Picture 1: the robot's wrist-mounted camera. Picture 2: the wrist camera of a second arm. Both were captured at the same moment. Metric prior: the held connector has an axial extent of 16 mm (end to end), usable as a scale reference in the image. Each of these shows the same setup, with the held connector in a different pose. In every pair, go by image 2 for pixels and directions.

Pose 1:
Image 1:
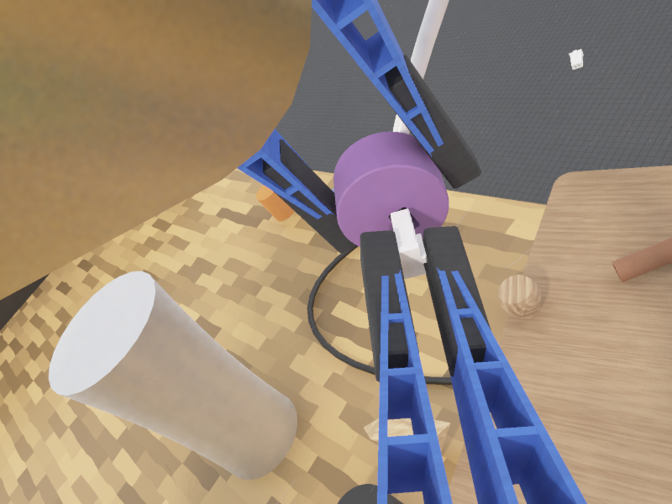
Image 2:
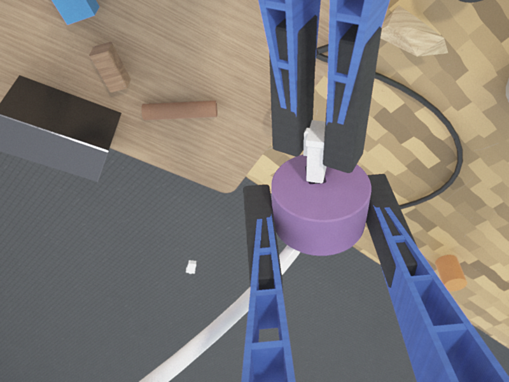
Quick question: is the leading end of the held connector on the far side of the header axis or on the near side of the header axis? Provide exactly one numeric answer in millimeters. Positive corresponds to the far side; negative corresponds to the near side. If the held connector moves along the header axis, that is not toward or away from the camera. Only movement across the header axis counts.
-1.4
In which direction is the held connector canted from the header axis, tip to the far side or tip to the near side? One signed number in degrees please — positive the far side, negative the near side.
0
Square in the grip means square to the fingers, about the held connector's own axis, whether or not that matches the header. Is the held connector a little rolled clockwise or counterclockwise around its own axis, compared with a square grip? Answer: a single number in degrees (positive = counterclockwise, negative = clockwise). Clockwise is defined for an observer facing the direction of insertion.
15
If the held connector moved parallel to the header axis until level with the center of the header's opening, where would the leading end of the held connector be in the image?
(316, 177)

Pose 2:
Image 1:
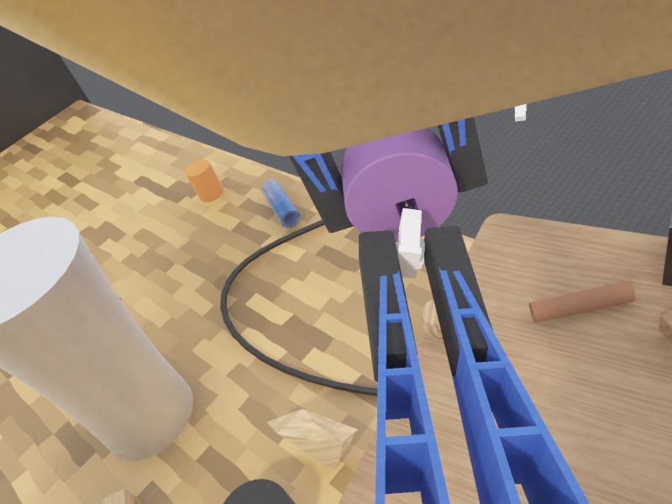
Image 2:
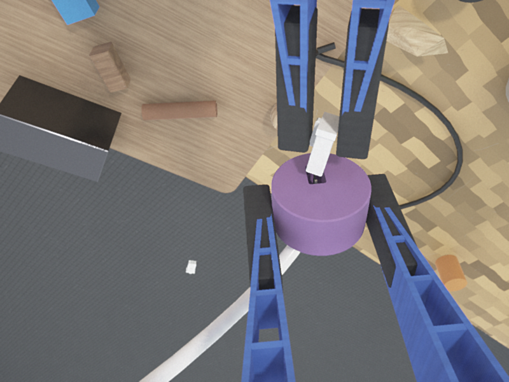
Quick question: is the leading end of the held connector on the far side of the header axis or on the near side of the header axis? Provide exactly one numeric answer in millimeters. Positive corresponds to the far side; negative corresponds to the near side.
-0.2
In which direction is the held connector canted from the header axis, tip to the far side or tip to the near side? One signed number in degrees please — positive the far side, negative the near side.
-3
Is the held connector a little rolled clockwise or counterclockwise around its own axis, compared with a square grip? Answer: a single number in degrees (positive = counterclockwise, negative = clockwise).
-5
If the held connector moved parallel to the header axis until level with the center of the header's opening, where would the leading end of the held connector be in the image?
(315, 174)
